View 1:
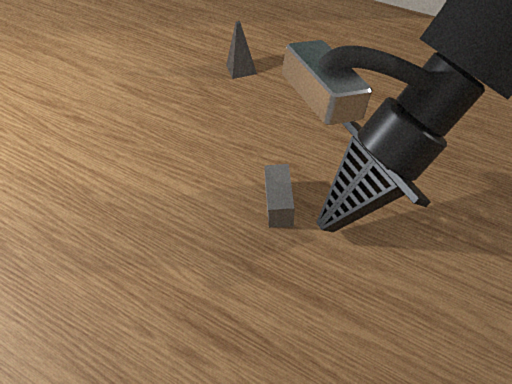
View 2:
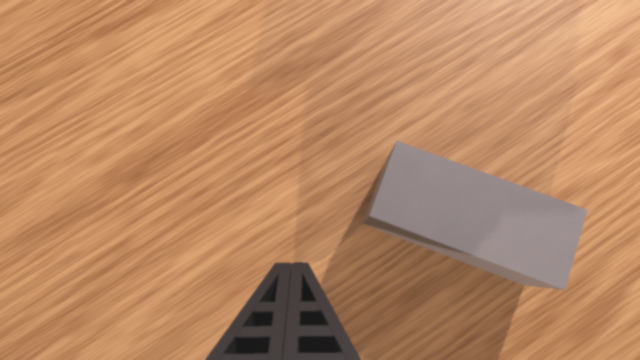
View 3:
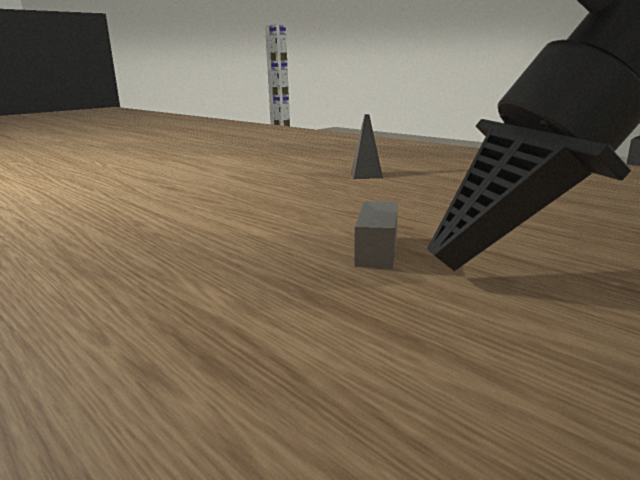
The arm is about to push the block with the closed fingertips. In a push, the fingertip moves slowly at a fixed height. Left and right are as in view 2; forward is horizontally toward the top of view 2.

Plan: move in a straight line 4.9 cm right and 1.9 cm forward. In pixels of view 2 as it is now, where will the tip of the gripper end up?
(462, 216)

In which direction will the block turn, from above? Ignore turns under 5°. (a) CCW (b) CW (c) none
b
